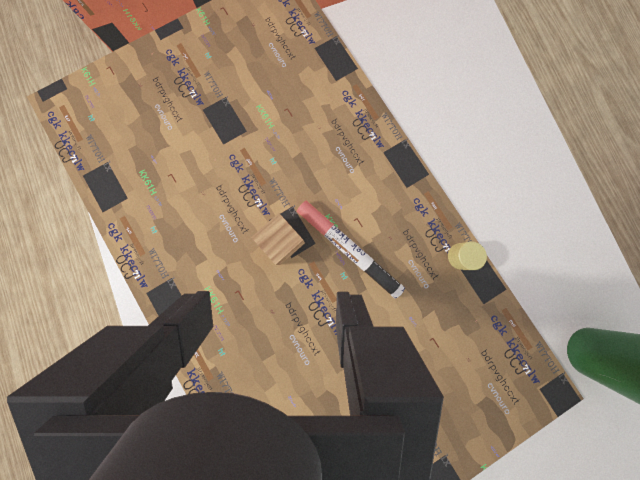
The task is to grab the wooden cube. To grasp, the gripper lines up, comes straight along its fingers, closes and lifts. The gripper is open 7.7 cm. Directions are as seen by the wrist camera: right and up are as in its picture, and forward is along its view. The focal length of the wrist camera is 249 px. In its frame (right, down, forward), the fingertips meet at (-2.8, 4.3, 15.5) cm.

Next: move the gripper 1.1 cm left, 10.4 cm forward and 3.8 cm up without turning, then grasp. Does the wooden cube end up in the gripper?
Yes.
